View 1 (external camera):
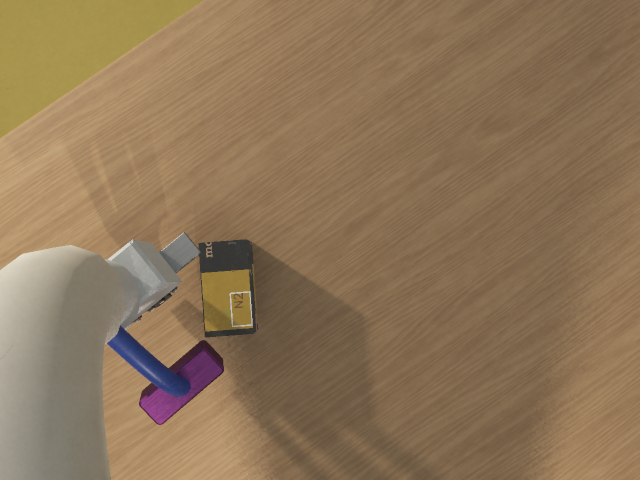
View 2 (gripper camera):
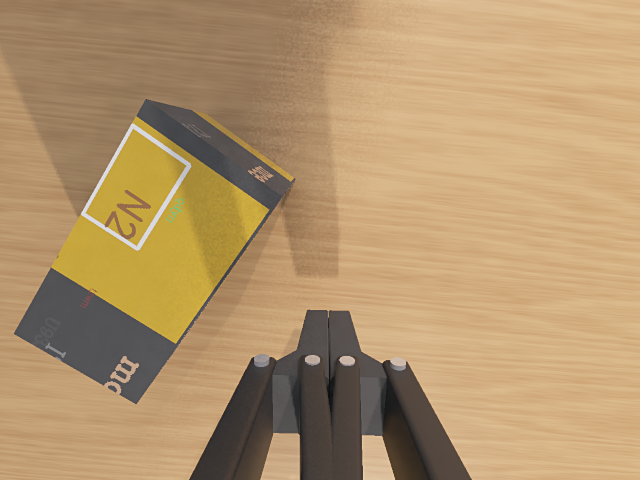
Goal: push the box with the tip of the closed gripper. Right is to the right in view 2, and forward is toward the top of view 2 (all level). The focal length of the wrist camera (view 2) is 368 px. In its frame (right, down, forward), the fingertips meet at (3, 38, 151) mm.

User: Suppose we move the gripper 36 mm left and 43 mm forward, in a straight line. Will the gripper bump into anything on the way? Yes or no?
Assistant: Yes
